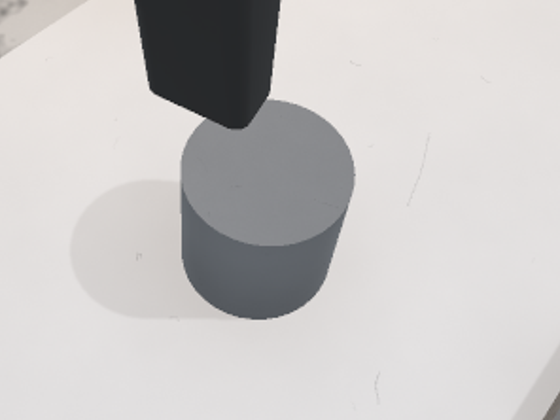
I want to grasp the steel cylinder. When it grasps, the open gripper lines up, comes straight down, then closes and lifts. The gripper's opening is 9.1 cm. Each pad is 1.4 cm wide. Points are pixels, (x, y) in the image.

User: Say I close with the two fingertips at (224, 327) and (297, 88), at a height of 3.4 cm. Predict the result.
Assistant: It's held firmly, and lifts cleanly.
